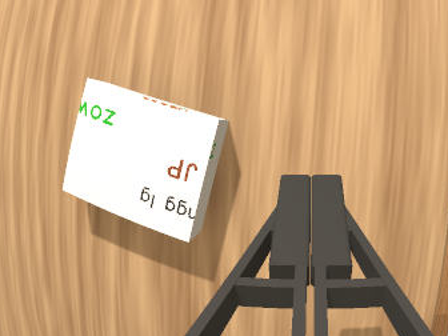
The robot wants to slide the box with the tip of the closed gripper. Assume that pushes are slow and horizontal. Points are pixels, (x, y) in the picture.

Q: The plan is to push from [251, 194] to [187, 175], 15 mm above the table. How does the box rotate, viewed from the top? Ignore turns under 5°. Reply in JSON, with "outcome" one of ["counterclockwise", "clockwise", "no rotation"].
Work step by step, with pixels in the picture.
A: In the picture, it goes mostly left.
The center of mass is at [142, 157].
The push's line passes through the center of mass.
Pushing left, through the center of mass, slides it with almost no turn.
Answer: {"outcome": "no rotation"}
